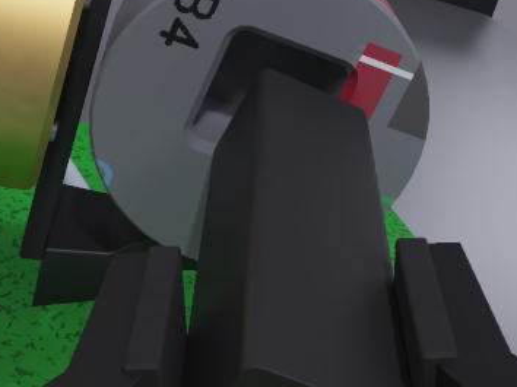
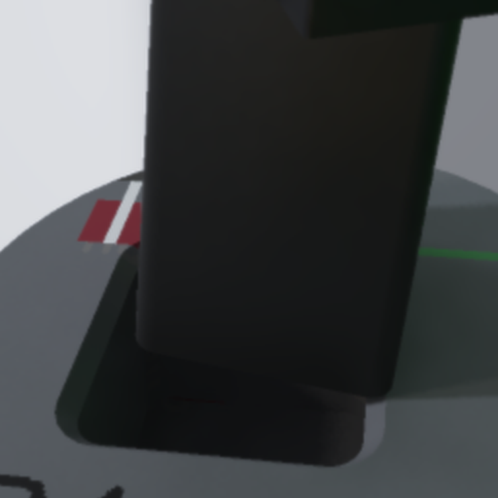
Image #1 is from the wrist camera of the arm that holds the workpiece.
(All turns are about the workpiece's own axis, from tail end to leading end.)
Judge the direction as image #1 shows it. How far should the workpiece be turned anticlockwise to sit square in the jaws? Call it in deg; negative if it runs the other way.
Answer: 28
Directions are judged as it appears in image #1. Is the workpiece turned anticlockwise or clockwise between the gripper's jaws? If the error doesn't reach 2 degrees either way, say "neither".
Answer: Clockwise
